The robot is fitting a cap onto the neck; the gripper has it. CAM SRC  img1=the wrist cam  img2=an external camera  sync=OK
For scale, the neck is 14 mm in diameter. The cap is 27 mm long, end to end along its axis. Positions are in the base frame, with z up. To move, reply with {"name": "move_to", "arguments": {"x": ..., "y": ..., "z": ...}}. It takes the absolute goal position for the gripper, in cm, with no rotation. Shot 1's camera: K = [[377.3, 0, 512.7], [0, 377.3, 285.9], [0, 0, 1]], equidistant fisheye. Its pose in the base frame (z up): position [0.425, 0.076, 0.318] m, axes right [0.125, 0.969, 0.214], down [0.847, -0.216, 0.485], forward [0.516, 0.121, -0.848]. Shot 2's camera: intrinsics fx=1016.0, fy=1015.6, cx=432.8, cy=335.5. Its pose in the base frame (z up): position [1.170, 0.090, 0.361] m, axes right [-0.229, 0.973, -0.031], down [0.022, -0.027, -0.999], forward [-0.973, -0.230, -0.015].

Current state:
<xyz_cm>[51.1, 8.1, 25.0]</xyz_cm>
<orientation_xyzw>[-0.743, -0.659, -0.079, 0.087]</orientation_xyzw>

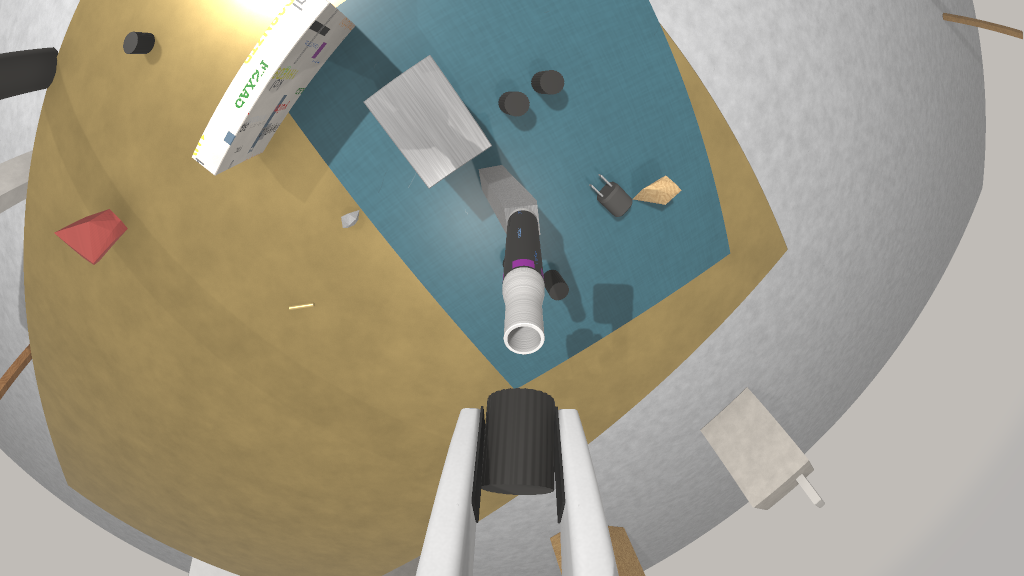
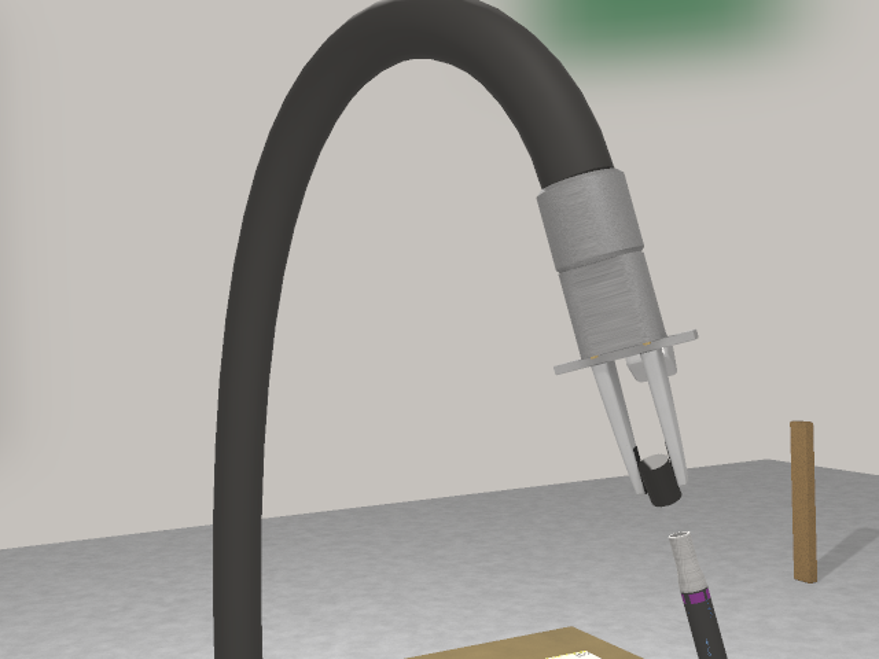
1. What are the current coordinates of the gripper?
[51.1, 8.1, 25.0]
